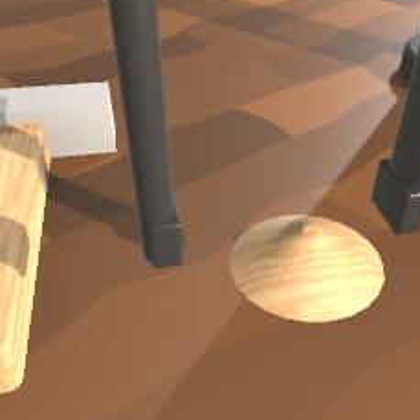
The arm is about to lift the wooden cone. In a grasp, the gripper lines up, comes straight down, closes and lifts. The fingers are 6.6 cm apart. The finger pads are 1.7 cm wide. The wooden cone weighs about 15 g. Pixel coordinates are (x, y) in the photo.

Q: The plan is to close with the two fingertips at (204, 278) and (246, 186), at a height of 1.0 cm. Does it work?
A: No
